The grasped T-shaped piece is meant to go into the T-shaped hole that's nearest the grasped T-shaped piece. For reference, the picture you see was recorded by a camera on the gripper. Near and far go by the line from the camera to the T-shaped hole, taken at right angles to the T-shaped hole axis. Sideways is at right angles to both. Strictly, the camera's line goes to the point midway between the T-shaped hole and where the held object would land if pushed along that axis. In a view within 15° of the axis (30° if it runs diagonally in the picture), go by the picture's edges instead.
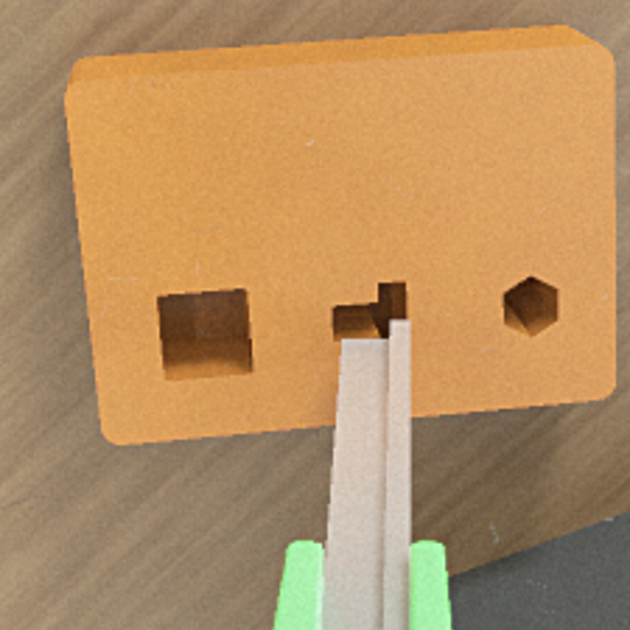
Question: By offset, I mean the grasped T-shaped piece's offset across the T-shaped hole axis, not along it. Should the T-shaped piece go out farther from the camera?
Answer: No
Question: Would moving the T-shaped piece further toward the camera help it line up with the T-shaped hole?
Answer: Yes
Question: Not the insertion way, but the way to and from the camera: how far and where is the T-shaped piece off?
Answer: 2.9 mm too far from the camera
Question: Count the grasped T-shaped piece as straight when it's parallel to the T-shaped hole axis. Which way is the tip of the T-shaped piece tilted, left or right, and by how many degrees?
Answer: Right, 11.2 degrees
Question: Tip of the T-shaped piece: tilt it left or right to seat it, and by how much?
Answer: Left by 11.2°
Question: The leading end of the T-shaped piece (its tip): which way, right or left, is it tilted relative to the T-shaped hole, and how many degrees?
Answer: Right, 11.2°
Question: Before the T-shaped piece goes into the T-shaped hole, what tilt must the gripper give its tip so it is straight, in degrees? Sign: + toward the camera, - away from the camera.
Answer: -5.9°
